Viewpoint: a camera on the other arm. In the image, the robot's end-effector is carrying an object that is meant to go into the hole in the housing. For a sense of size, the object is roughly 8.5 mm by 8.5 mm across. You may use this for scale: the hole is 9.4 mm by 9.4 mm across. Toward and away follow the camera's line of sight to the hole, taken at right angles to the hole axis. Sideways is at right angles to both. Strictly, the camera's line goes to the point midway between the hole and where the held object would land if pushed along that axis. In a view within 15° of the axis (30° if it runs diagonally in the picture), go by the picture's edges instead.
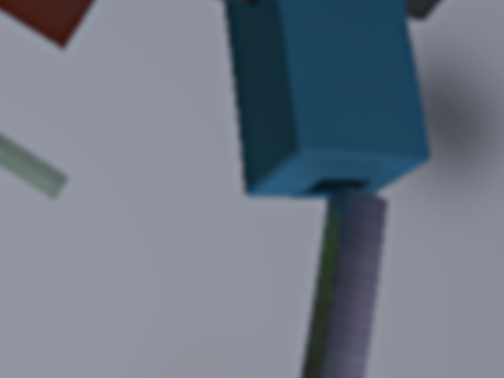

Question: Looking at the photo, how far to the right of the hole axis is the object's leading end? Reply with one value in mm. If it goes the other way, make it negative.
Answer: 3.3
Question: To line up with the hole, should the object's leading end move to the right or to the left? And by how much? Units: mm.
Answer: 3.3 mm left
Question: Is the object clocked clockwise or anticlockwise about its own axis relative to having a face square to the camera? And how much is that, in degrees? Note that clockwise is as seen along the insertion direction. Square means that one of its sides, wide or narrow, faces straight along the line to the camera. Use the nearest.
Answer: Hard to tell from this view: somewhere between 43.0° clockwise and 9.0° clockwise. A closer look or another angle would help.
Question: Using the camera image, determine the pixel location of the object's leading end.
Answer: (357, 198)
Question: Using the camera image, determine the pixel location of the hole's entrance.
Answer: (336, 187)
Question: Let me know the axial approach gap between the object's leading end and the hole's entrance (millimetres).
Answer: 2.1
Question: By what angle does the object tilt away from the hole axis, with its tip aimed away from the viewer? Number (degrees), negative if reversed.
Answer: 6.8
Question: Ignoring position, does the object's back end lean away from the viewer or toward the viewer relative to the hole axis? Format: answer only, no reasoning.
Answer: toward
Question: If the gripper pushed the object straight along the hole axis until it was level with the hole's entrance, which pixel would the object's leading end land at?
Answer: (356, 186)
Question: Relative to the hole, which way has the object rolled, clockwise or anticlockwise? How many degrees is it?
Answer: Unclear from this view: somewhere between 25.0° clockwise and 9.0° anticlockwise. A closer look or another angle would help.
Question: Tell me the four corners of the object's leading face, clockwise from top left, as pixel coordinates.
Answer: (325, 198), (345, 184), (390, 198), (367, 212)
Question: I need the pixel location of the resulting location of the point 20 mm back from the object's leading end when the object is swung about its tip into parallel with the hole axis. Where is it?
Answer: (367, 316)
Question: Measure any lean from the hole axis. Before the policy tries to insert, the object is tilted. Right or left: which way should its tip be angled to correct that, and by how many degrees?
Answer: Left, 12.2 degrees
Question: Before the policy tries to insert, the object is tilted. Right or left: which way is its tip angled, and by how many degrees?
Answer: Right, 12.2 degrees
